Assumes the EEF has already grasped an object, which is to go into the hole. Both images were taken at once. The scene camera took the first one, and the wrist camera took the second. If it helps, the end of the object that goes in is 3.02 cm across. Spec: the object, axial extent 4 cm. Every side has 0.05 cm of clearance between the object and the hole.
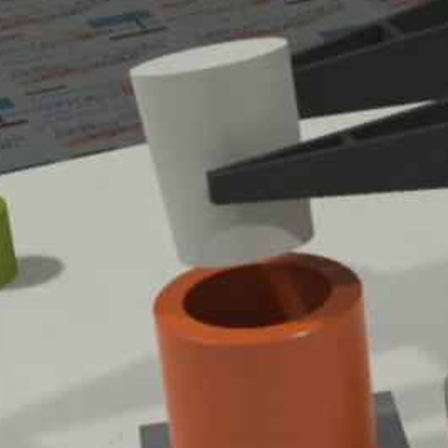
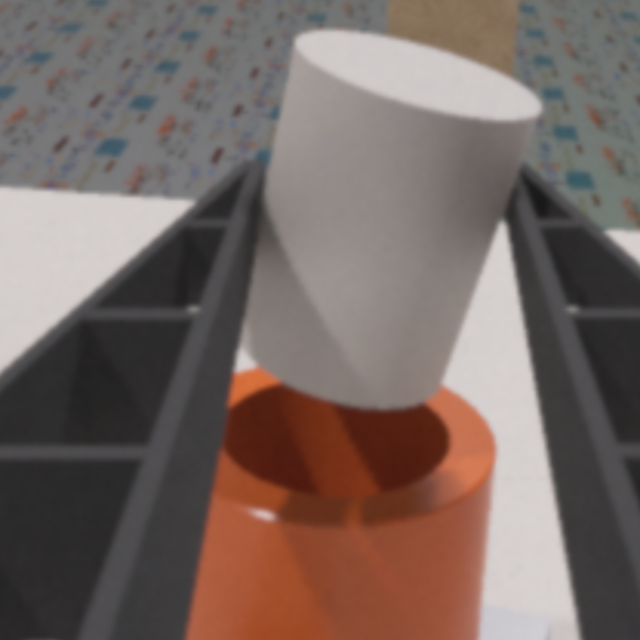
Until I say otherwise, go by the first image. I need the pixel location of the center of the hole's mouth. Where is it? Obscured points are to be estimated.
(257, 294)

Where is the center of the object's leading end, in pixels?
(246, 246)

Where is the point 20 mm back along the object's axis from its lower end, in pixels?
(227, 151)

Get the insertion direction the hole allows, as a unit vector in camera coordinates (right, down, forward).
[0.10, 0.91, 0.40]

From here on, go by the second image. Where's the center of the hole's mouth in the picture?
(335, 432)

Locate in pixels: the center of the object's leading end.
(340, 352)

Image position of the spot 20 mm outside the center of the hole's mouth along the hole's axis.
(343, 294)

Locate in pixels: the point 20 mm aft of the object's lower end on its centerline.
(379, 214)

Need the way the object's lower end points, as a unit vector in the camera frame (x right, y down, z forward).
[-0.26, 0.94, 0.23]

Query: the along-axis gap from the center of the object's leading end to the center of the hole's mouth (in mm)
11.2

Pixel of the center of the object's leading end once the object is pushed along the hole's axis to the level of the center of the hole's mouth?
(335, 428)

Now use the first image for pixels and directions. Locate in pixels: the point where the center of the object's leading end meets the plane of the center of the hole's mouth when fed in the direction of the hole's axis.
(252, 296)

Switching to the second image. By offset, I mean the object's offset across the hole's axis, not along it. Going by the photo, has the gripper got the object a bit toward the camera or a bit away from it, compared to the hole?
A bit away from the camera, 1.1 mm.

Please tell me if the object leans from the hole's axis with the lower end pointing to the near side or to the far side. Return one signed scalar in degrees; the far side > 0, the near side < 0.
-1

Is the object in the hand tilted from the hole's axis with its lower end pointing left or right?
Left

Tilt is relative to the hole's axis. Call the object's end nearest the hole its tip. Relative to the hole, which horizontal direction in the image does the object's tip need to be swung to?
Right

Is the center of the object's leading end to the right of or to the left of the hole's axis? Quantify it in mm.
0.0 mm
